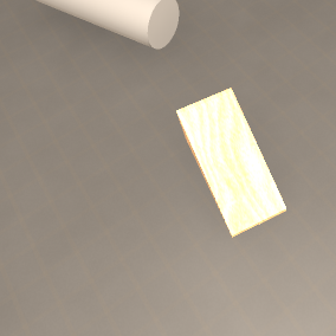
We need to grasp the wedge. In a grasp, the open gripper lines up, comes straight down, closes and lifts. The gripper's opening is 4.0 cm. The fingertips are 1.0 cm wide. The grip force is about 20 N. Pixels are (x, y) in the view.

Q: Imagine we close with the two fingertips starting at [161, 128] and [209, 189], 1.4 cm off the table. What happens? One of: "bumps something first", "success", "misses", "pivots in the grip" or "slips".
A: slips
